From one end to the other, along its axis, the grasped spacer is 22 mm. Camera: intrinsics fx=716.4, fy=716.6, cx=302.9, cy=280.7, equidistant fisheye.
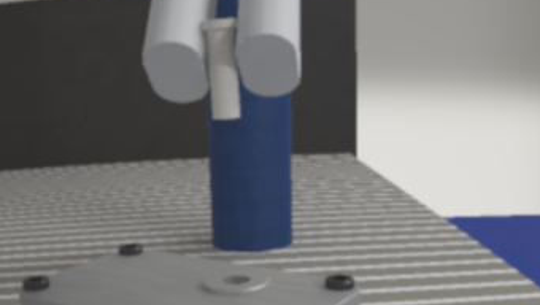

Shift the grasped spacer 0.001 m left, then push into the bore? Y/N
No. That move goes the wrong way. Tilt the grasped spacer's rear end 2° right, pivoting on its tip. Move the grasped spacer 0.001 m right. Then slide it straight in.
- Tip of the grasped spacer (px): (226, 117)
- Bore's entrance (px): (235, 279)
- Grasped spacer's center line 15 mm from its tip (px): (222, 50)
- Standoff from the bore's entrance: 0.038 m
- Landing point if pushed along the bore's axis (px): (232, 280)
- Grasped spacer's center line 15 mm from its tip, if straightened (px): (224, 50)
